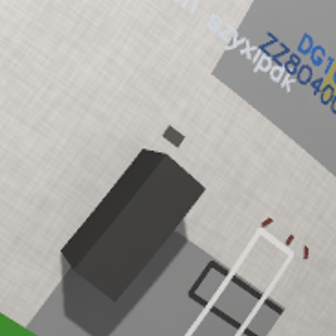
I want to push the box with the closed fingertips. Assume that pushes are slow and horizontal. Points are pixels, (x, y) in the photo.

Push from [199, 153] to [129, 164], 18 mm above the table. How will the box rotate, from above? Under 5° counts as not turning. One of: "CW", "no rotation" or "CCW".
CCW
